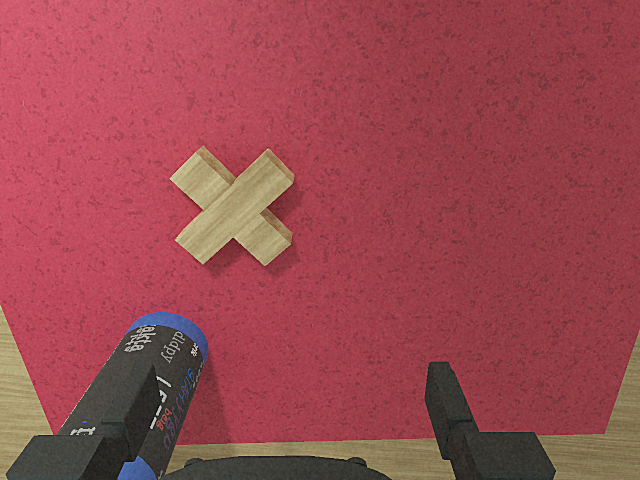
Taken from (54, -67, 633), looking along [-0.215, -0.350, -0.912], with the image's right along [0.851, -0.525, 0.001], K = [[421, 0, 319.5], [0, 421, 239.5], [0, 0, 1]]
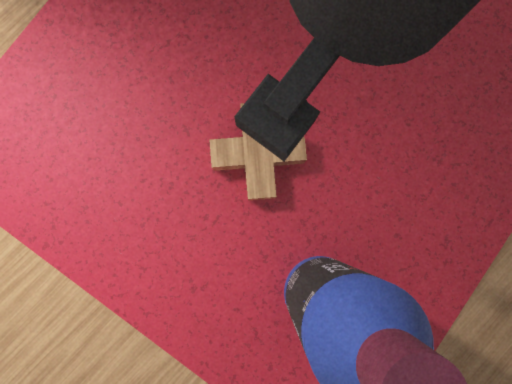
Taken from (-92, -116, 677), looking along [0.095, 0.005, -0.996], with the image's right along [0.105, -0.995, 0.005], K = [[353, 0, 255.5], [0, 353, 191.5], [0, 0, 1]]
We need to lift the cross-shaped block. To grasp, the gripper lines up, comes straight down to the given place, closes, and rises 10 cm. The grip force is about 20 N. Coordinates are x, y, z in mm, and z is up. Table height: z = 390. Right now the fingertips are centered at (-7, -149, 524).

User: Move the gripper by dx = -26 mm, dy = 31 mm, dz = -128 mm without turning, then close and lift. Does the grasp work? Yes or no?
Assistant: Yes

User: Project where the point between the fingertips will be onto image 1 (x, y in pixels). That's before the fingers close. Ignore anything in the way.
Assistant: (241, 212)

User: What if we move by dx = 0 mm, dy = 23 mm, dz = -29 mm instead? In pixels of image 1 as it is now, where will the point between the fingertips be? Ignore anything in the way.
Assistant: (263, 286)

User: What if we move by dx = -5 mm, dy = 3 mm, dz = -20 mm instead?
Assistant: (279, 345)

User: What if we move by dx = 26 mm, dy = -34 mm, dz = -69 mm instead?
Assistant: (380, 306)

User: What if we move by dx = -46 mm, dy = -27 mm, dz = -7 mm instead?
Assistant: (233, 461)
